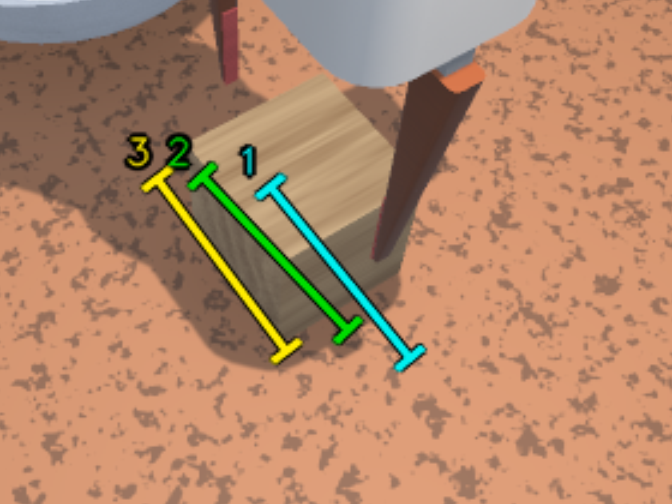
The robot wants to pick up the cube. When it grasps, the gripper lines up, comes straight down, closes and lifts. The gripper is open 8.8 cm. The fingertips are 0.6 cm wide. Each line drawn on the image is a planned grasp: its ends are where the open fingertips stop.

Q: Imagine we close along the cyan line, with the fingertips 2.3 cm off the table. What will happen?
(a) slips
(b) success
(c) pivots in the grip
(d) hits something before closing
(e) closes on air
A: d
